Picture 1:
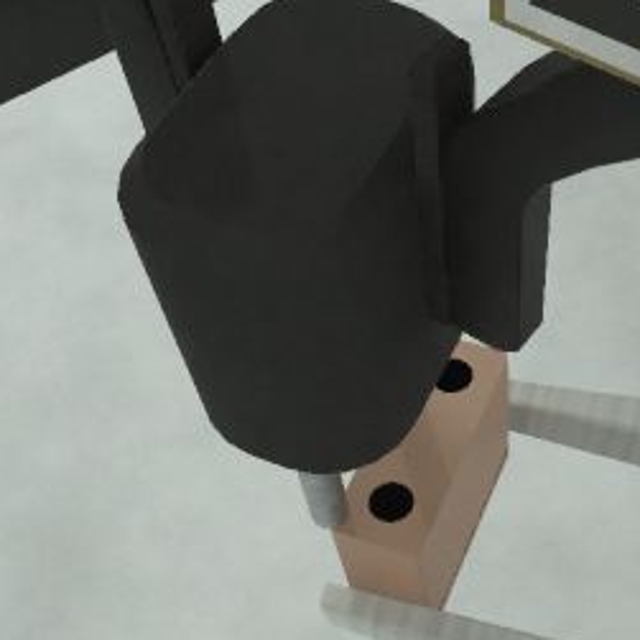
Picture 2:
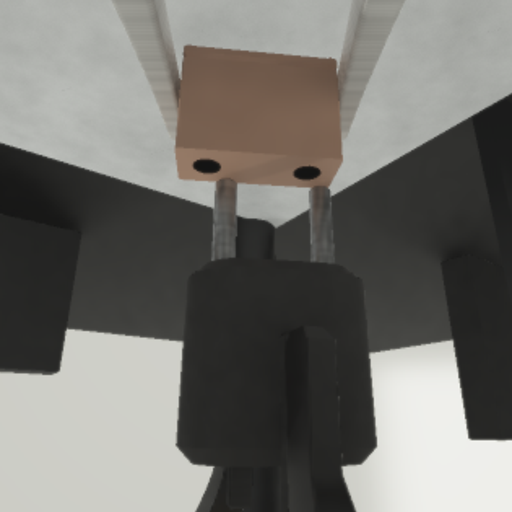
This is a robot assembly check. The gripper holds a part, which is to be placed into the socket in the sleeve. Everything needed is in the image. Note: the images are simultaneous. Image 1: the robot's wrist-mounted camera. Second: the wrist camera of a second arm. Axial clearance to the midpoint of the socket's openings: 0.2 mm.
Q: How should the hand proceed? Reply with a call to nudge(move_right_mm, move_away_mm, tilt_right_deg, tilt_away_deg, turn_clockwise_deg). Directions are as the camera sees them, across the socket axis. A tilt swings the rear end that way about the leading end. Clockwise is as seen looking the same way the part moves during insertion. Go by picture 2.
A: nudge(-3.2, -5.9, 0, 1, -2)
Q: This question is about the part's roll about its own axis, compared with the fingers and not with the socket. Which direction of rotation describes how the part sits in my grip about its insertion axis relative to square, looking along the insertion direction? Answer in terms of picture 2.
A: Counterclockwise
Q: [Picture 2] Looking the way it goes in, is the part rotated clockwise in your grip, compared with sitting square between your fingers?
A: No
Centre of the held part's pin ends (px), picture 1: (367, 448)
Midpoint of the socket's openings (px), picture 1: (422, 436)
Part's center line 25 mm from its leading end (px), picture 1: (340, 312)
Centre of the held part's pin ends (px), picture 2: (273, 186)
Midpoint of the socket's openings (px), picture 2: (257, 169)
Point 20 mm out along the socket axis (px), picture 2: (256, 271)
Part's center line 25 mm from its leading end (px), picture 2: (274, 307)
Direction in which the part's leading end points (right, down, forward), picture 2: [0.01, -0.94, 0.35]
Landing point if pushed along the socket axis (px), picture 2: (273, 185)
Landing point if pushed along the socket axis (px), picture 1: (367, 449)
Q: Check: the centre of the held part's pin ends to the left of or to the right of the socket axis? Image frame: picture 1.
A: Left
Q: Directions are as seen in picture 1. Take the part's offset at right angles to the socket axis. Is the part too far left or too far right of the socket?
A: left
